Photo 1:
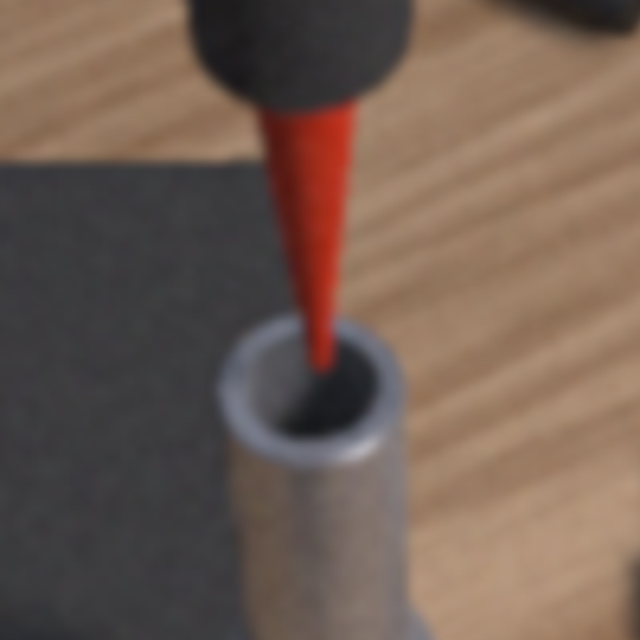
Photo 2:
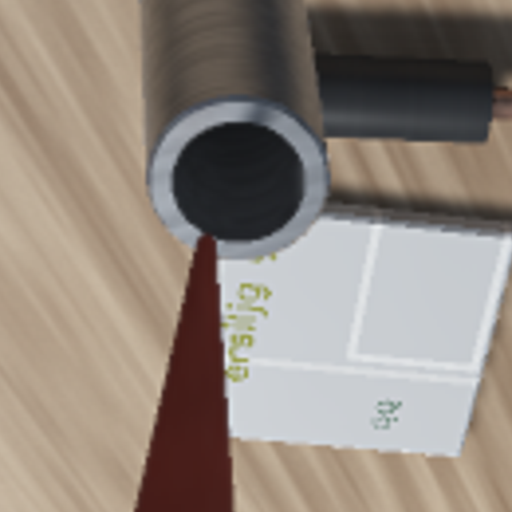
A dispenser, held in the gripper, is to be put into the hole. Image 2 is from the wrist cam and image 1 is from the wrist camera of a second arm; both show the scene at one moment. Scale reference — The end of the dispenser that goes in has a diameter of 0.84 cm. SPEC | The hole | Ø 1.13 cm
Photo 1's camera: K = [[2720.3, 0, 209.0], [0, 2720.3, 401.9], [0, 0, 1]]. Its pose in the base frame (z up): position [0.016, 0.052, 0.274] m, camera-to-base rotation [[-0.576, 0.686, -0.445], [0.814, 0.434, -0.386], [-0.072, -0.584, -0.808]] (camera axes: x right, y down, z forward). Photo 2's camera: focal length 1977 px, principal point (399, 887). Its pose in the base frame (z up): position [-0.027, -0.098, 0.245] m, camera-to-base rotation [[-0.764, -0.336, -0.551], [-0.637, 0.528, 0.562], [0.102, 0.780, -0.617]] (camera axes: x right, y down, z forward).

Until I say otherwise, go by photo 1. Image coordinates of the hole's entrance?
(311, 385)
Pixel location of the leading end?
(318, 360)
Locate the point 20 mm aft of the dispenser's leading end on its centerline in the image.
(310, 215)
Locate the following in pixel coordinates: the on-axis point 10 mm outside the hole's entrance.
(306, 310)
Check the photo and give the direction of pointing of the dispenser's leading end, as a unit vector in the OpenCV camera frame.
[0.06, 0.51, 0.86]
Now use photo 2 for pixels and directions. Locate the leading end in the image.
(206, 243)
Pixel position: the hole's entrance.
(238, 183)
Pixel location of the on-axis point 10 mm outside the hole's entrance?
(245, 252)
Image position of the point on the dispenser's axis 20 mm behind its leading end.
(194, 397)
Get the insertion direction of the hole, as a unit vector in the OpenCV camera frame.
[-0.10, -0.78, 0.62]
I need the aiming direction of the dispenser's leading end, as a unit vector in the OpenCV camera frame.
[-0.02, -0.78, 0.62]
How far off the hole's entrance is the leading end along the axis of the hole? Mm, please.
7.5 mm
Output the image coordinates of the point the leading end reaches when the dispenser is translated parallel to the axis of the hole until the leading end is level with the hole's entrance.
(202, 191)
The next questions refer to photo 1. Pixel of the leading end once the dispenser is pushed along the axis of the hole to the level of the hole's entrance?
(322, 415)
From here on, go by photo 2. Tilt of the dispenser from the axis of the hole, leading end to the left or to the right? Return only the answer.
right
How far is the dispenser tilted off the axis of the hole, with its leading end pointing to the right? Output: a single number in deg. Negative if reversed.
5.0
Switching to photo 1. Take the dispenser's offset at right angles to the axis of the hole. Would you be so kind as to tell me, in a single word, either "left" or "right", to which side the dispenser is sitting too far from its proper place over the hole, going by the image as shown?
right
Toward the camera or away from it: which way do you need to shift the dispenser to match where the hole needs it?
Away
